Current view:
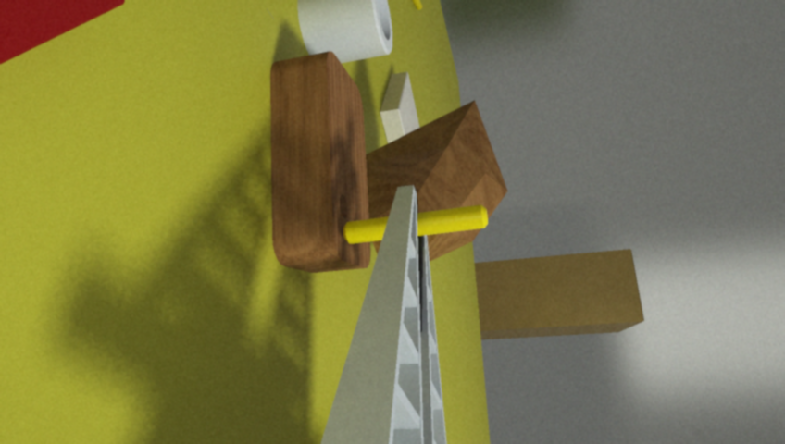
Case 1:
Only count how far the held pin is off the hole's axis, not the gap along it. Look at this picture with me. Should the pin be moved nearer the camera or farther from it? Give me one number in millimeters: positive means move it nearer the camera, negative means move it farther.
-5.6 mm
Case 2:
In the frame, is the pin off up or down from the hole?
down
